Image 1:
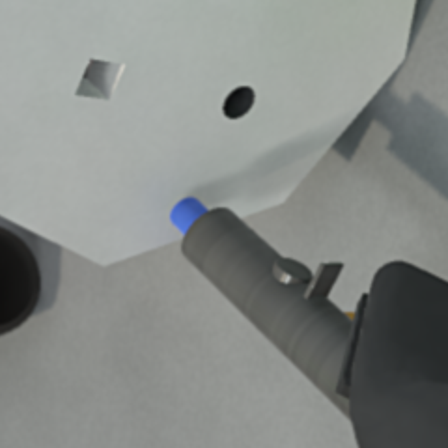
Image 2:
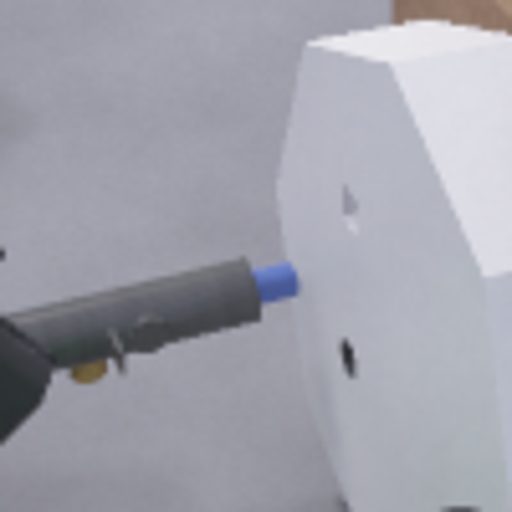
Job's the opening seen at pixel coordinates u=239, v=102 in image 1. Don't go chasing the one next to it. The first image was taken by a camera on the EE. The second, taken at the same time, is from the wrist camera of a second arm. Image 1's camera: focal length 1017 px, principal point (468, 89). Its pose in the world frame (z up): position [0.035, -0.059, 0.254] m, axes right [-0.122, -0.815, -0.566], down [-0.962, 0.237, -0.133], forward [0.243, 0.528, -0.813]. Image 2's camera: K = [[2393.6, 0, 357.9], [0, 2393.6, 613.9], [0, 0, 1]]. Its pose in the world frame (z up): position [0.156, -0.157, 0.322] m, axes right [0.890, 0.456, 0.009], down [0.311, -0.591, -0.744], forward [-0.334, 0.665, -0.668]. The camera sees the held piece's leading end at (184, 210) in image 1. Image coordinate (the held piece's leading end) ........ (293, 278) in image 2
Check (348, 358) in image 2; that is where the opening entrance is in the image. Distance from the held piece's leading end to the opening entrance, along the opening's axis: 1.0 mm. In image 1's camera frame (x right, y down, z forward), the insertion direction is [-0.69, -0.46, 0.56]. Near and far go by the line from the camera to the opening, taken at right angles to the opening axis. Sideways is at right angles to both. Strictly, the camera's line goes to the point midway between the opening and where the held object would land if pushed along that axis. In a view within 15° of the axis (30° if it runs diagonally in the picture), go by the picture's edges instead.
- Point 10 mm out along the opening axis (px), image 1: (292, 146)
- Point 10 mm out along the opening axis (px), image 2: (257, 379)
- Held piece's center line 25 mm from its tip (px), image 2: (67, 334)
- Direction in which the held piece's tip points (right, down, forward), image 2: [0.93, -0.26, 0.24]
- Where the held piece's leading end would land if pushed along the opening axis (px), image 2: (302, 277)
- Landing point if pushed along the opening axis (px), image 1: (179, 206)
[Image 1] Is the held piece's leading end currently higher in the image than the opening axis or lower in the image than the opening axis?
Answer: Lower
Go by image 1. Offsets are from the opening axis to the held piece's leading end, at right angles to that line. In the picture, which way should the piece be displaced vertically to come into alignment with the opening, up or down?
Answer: Up
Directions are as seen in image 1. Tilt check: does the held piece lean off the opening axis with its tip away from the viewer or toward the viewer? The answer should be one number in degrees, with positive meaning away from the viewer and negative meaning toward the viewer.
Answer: -3
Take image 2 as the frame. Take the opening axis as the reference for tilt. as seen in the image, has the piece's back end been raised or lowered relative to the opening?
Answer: it's been lowered.
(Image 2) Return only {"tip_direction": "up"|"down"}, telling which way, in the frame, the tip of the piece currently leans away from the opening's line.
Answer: {"tip_direction": "up"}
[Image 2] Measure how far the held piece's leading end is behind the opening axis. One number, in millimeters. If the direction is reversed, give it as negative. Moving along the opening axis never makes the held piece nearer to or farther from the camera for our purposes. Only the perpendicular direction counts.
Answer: +9.9
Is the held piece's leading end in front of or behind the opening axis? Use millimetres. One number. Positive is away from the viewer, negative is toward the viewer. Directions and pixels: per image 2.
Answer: +9.9
